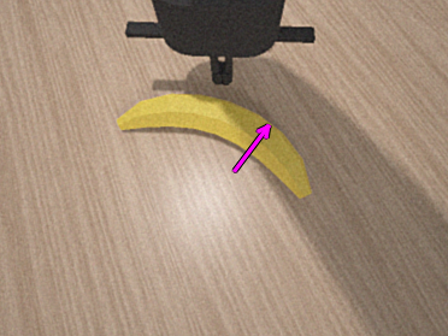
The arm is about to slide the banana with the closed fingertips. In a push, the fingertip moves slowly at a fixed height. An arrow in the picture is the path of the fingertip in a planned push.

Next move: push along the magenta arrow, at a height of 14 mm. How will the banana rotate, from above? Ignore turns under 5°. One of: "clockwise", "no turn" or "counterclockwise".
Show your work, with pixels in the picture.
The push goes from (234, 170) to (268, 126).
In the picture, it goes mostly up.
The center of mass is at (219, 126).
The push's line passes right of the center of mass.
Pushing up, right of the center of mass, turns it counterclockwise.
Answer: counterclockwise
